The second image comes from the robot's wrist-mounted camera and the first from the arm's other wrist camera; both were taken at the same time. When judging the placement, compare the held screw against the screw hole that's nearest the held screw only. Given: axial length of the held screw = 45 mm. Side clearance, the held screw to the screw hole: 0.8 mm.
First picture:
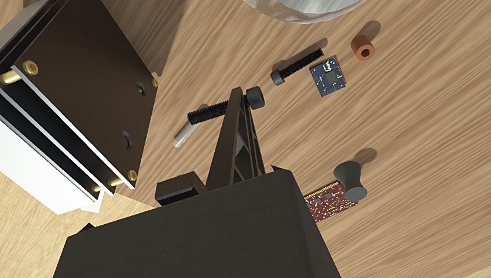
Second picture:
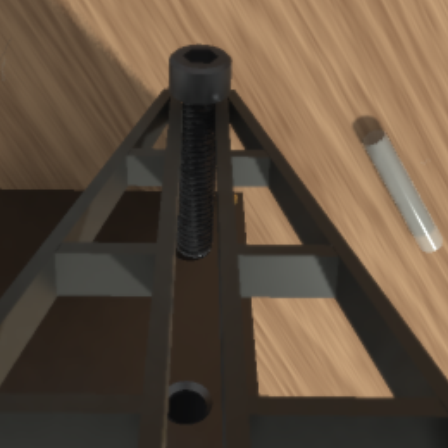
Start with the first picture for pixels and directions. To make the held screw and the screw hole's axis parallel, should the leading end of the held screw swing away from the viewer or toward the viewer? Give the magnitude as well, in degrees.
toward, 1°

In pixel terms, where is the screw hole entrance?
(126,140)

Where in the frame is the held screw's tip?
(190,119)

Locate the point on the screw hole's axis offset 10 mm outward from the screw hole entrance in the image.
(140,135)

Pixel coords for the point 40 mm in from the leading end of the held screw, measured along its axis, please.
(252,98)

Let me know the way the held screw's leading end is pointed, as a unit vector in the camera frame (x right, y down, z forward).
[-0.93, 0.28, 0.23]

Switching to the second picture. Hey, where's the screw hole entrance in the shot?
(186,402)

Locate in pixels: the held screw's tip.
(194,245)

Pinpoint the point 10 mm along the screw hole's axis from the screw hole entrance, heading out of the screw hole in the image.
(186,368)

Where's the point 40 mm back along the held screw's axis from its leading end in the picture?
(199,80)

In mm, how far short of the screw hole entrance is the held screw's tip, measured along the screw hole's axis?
44 mm

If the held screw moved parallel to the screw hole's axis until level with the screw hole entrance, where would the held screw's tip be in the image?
(192,402)

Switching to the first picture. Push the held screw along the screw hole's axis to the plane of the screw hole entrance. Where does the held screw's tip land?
(127,141)

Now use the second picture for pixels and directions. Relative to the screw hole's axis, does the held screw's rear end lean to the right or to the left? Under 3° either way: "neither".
neither

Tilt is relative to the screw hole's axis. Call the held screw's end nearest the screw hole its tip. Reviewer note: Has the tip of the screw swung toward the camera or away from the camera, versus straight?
The tip has swung 2° away from the camera.
